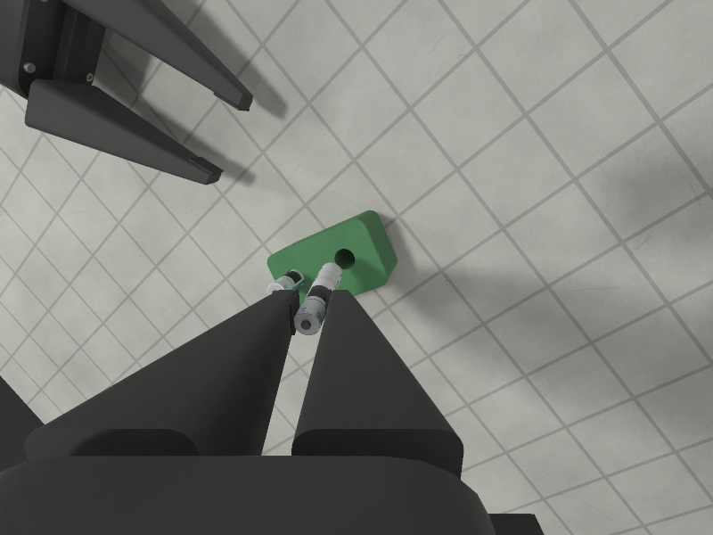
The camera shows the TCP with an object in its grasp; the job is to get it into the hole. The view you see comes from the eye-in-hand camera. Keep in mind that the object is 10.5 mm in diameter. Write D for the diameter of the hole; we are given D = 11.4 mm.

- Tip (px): x=331, y=272
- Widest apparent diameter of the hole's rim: 22 px
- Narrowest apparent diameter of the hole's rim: 20 px
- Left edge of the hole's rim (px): x=334, y=258
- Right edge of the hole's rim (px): x=355, y=260
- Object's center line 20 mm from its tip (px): x=321, y=292
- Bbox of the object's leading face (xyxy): [321, 262, 342, 281]
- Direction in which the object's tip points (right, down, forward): [0.15, -0.42, 0.89]
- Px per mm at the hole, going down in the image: 1.8
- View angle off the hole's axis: 23°
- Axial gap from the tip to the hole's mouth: 21 mm
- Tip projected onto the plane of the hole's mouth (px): x=344, y=260
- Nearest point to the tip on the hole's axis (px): x=331, y=270

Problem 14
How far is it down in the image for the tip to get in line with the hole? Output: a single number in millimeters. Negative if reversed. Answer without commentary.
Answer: -1

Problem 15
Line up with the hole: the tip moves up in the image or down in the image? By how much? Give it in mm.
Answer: 1 mm up

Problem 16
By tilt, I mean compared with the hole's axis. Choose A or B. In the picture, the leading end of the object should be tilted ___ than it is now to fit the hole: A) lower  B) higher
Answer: A

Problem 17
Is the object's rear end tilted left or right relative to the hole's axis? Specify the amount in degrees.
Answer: 6° right

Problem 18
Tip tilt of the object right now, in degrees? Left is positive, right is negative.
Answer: +6°
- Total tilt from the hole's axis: 10°
